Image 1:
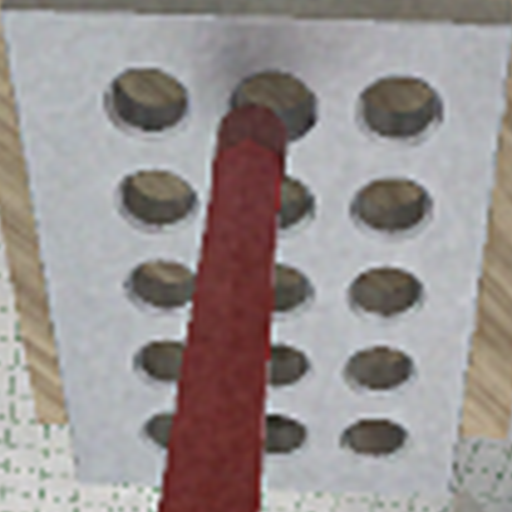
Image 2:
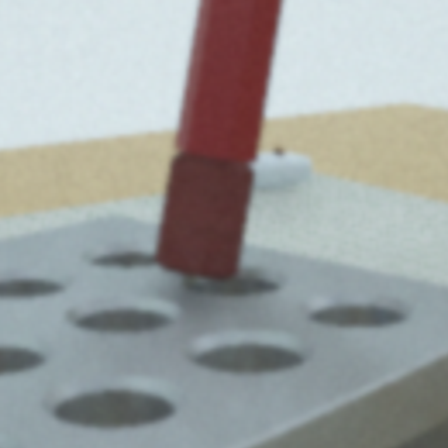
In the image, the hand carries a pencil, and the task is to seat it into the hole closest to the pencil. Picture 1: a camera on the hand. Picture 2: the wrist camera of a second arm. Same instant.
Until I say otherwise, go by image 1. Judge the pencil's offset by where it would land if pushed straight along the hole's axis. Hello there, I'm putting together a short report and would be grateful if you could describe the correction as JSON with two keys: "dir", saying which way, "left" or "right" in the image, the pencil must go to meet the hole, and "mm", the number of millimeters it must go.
{"dir": "right", "mm": 2.7}

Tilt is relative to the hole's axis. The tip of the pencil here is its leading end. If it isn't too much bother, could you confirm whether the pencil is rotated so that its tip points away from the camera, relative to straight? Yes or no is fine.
Yes

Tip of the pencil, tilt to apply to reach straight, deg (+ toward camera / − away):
14°

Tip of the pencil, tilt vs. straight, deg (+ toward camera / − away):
-14°

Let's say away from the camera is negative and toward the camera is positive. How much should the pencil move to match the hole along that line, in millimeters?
+4.0 mm

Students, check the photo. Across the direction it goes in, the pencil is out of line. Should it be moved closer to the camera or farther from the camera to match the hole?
Closer
